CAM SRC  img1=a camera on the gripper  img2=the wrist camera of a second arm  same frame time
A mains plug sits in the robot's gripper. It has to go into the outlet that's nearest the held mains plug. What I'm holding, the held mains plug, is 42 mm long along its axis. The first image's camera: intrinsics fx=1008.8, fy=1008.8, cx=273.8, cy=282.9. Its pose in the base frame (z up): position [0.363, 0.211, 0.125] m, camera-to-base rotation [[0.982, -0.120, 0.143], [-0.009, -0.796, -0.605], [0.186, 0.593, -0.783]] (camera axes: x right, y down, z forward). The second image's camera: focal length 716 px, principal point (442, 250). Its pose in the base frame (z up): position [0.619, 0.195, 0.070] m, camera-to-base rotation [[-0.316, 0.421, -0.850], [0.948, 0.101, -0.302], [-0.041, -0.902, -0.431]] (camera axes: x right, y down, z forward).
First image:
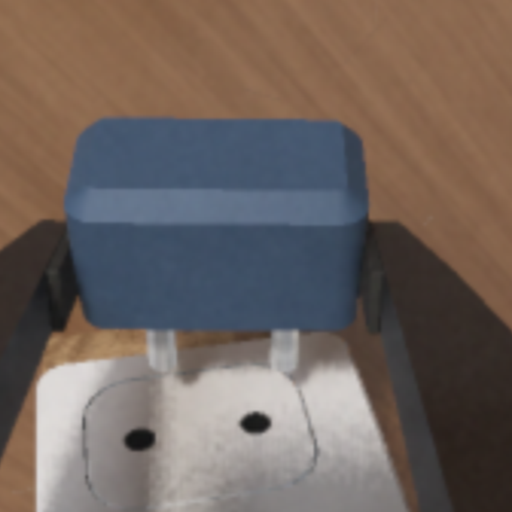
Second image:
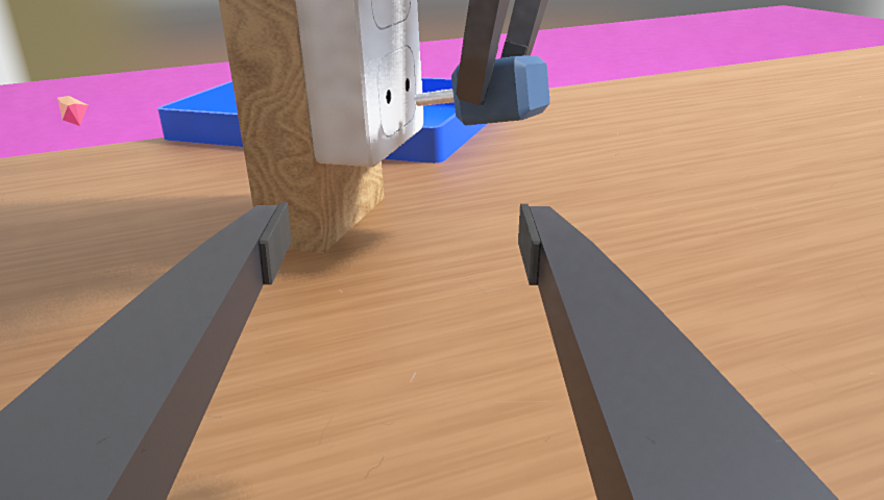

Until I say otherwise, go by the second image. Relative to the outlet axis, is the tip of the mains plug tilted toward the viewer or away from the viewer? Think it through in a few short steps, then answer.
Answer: If it were straight, the mains plug would be seen about 70° from end-on
It's seen about 68° from end-on
Its tail end leans 70 - 68 = 2° toward the viewer, so its tip points away from the viewer
So: away
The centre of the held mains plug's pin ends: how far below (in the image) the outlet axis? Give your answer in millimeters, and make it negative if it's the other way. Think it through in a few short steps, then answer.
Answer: Tip at (426, 98), outlet at (398, 90)
Gap along the axis ≈ 12.8 mm
Pushed straight in, it lands at (393, 97)
Its miss has a component of 6.8 px toward the bottom of the picture
Scale that way ≈ 2.75 px/mm
Offset = 6.8 / 2.75 = 2.5 mm
So: 2.5
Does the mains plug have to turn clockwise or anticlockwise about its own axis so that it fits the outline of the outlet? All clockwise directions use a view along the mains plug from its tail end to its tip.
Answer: anticlockwise
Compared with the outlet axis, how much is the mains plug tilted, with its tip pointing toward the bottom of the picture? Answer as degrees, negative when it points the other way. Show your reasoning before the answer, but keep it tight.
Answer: Tip at (426, 98)
30 mm back along its center line: (505, 89)
If it were straight, that would be at (506, 101)
The difference has a component of 12.4 px toward the top of the picture
At about 2.92 px/mm, that's 12.4 / 2.92 = 4.2 mm
Its tail end leans asin(4.2 / 30) = 8° that way, so its tip points toward the bottom of the picture
So: 8
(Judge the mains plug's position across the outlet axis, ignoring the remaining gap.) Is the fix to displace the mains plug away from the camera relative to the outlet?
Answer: Yes
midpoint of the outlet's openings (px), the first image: (198, 431)
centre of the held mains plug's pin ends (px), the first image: (223, 363)
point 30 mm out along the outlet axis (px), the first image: (186, 285)
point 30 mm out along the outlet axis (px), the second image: (475, 93)
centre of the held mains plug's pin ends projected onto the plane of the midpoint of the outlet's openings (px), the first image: (226, 421)
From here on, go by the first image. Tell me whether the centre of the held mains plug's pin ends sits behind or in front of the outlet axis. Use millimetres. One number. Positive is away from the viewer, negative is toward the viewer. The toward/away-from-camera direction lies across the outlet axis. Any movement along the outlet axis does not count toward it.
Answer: 1.8
